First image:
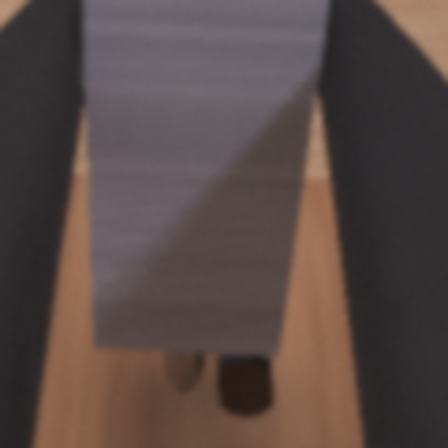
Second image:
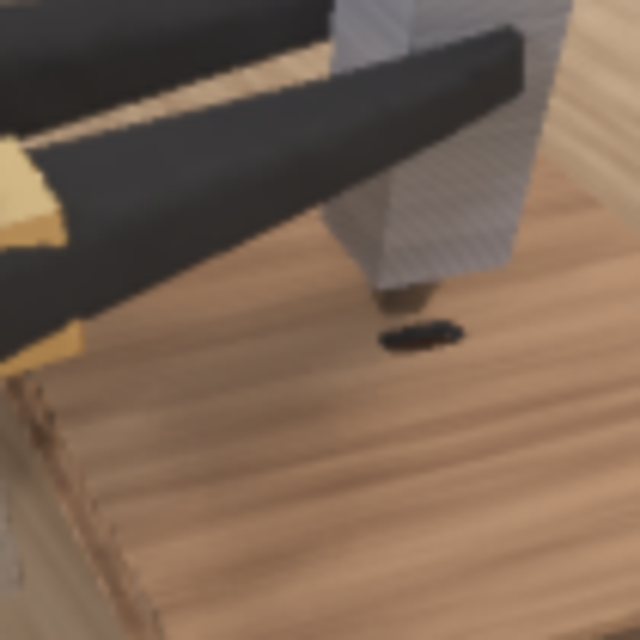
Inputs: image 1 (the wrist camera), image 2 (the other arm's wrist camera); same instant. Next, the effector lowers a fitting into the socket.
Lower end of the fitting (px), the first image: (183, 374)
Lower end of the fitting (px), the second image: (402, 309)
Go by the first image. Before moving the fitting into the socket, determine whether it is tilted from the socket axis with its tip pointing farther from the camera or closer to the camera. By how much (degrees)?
Closer, 1 degree
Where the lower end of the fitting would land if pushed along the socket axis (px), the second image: (402, 311)
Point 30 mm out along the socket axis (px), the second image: (444, 143)
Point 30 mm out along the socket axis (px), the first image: (253, 155)
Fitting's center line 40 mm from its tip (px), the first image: (200, 58)
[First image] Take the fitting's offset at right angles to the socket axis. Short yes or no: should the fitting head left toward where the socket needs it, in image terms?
No
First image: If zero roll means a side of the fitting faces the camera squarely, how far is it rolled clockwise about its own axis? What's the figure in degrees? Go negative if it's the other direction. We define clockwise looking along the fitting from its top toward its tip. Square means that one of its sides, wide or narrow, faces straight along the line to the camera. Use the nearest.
-1
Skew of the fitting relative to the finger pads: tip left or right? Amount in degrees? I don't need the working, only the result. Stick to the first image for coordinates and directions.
Left, 2 degrees
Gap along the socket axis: 0 mm
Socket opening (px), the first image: (245, 378)
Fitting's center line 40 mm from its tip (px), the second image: (442, 50)
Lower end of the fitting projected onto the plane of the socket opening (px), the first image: (183, 375)
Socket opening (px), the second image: (421, 337)
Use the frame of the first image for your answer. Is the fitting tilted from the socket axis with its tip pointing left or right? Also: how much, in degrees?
Left, 2 degrees
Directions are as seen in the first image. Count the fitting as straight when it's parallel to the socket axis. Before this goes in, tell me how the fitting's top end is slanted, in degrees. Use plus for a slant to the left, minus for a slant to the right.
-2°
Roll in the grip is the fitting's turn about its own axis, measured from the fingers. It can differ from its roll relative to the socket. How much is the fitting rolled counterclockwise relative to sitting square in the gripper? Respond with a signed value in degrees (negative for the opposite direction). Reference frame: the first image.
0
